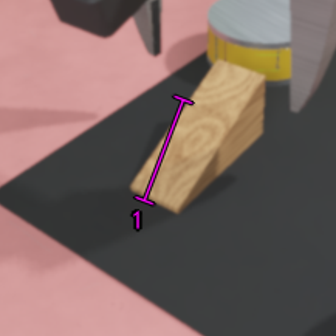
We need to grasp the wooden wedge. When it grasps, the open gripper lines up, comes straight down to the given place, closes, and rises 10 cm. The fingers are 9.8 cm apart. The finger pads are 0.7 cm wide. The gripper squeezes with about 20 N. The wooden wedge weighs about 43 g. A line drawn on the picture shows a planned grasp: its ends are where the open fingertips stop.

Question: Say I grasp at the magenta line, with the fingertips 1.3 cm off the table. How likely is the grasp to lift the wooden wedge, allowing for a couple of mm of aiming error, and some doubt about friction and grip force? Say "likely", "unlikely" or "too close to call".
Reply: unlikely
